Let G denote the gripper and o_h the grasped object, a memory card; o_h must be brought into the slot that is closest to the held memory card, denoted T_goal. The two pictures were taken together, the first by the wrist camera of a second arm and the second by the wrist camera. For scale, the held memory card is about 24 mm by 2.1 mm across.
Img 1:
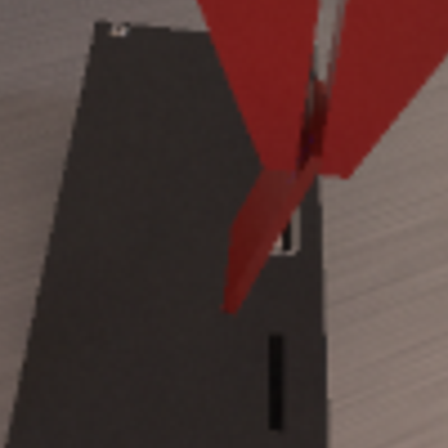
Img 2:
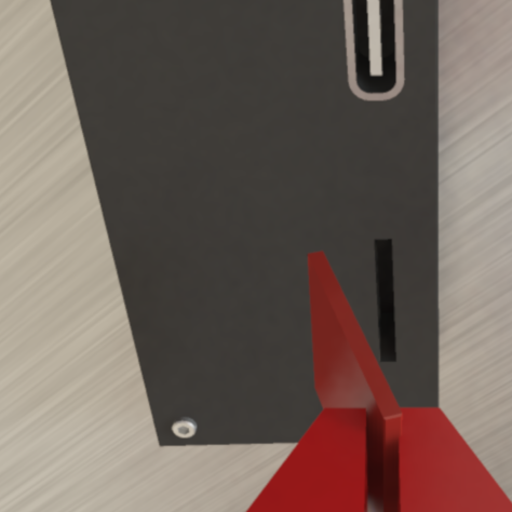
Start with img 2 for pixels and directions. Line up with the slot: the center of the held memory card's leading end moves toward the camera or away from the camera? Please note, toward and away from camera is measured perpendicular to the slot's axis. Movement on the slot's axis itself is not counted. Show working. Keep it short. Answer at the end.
Img 2: leading end at (318, 321), slot at (385, 303)
Img 1: leading end at (232, 269), slot at (277, 380)
Let g be the gap along the axis, d the offset away from img 2's camera, and s the offset to the right in img 2
s ≈ -9.9 mm
In img 2 it looks 2.5 mm out along the axis: 0.62 g + 0.78 d + 0.04 s = 2.5
In img 1 it looks 16.5 mm out along the axis: 0.78 g - 0.63 d + 0.01 s = 16.5
Solving: g = 14.8 mm, d = -8.0 mm
Answer: Away
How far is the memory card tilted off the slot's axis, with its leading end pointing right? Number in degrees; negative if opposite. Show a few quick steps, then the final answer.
Leading end at (318, 321)
30 mm back along its center line: (387, 480)
If it were straight, that would be at (303, 491)
The difference has a component of 83.2 px right
At about 8.79 px/mm, that's 83.2 / 8.79 = 9.5 mm
Its tail end leans asin(9.5 / 30) = 18° that way, so its leading end points left
Answer: -18
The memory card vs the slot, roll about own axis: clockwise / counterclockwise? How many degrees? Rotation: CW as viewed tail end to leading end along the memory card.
Clockwise, 2 deg
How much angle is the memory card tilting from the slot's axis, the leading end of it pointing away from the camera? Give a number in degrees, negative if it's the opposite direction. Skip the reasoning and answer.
1
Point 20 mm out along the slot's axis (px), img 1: (292, 281)
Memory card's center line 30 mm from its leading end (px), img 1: (313, 127)
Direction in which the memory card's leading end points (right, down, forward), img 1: [-0.42, 0.78, 0.47]
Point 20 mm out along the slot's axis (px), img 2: (386, 392)
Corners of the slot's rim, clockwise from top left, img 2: (374, 239), (392, 238), (396, 361), (380, 362)
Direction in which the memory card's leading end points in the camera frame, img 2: [-0.32, -0.54, 0.78]
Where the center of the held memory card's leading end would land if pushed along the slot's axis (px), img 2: (323, 259)
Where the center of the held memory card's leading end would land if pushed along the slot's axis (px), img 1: (223, 341)
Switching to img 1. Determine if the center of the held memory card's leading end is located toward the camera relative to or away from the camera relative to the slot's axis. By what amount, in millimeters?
Away, 8.1 mm
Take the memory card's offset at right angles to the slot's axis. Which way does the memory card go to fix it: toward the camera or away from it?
Toward the camera, 8.1 mm.
